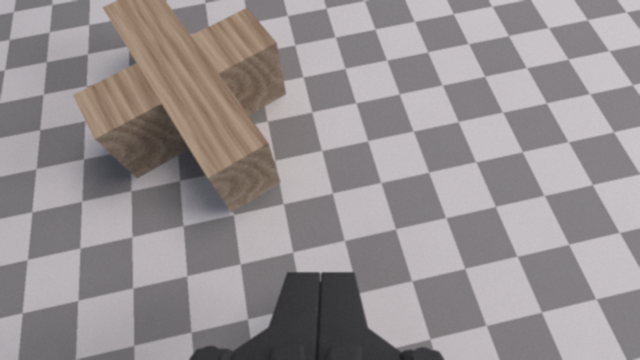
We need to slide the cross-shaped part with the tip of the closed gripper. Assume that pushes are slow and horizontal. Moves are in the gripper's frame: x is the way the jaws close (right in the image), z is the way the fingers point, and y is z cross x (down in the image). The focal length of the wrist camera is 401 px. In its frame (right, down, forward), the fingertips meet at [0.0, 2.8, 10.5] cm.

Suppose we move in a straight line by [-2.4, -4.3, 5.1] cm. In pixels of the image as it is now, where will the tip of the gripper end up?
[249, 84]

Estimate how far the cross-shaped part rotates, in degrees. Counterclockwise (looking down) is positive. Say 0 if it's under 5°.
18
